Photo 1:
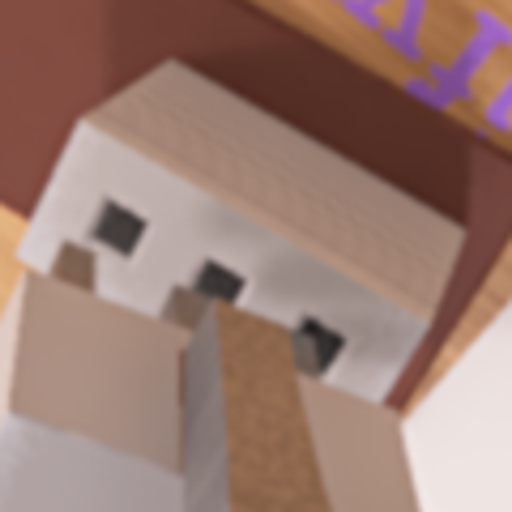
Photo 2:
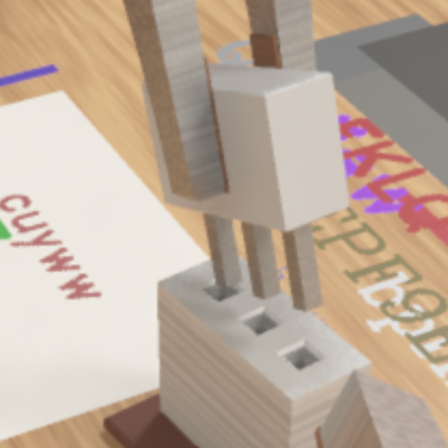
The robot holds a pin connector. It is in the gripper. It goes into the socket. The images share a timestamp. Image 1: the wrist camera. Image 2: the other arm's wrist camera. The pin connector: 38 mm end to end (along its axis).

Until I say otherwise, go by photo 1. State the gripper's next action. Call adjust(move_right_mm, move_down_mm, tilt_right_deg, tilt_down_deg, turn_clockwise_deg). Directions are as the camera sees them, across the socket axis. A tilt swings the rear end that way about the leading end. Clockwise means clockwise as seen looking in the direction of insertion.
adjust(1.5, 0.8, -18, -10, 0)
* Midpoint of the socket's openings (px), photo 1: (216, 289)
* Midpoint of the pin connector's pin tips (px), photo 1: (183, 303)
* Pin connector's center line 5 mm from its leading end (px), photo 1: (184, 330)
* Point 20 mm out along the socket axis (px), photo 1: (158, 361)
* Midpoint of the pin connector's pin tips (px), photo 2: (267, 294)
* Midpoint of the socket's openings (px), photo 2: (260, 320)
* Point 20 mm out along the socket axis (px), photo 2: (264, 227)
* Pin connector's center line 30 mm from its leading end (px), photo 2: (239, 124)
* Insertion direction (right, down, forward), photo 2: [0.02, 0.68, 0.74]
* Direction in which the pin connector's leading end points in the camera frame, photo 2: [0.20, 0.86, 0.48]
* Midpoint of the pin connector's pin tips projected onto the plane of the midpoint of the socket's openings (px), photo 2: (265, 325)
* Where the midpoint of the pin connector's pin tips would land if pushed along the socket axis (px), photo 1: (202, 281)
